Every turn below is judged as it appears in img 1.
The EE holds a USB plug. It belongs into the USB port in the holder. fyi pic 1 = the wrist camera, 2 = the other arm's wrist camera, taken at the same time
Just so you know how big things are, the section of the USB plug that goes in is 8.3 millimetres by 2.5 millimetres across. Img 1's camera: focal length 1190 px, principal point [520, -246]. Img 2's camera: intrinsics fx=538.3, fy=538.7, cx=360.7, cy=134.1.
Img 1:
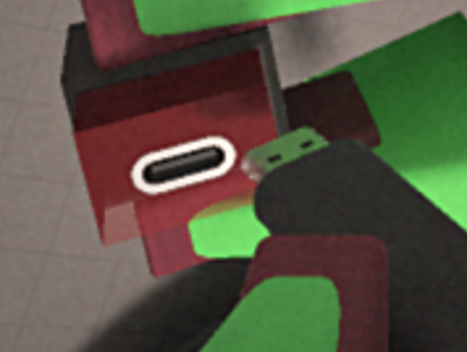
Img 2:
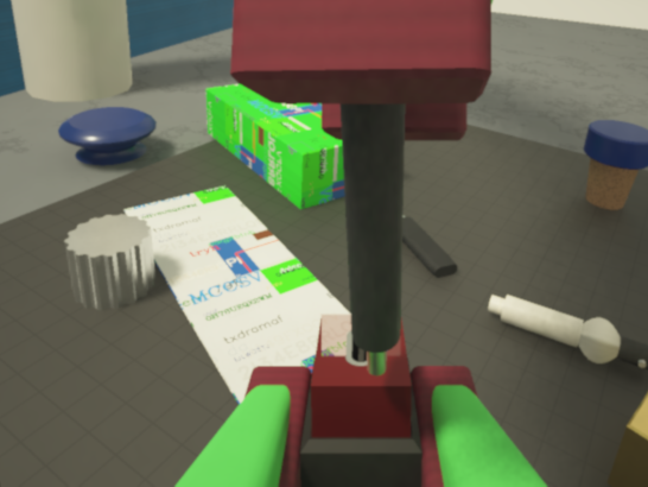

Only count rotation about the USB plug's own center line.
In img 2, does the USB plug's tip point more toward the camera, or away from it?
away

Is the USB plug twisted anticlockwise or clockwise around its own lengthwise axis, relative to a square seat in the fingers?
anticlockwise
